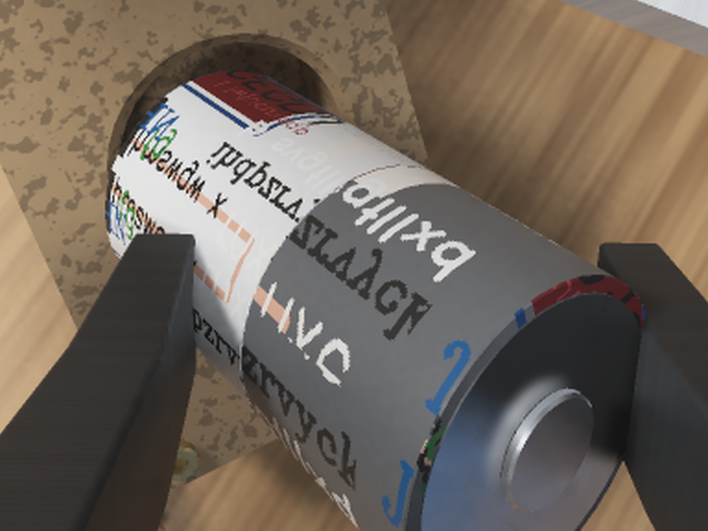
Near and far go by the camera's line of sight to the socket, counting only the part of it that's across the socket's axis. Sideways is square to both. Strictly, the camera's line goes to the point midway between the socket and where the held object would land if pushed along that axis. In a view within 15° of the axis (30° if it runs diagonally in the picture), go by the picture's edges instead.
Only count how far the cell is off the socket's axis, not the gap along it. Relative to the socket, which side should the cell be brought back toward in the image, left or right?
Right
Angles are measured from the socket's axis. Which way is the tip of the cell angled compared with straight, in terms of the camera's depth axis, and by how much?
Toward the camera, 8°
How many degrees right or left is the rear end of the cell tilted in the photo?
17° right.
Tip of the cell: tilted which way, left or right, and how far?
17° to the left
